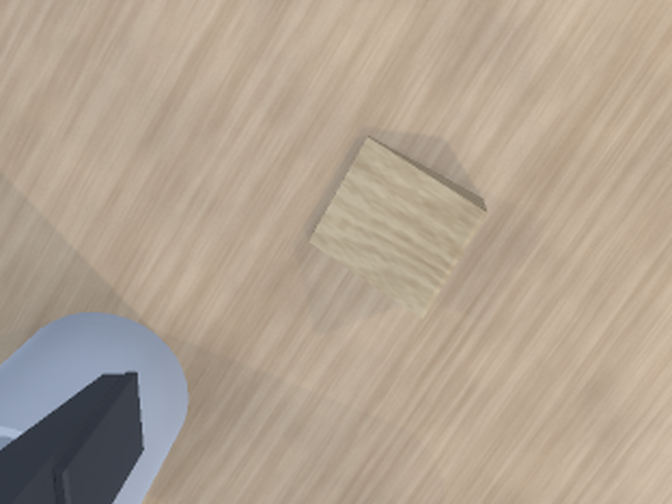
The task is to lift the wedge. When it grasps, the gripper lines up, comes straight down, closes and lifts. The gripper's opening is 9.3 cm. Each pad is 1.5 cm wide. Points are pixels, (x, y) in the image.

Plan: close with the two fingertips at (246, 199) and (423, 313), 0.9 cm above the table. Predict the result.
It slips out as the fingers close.
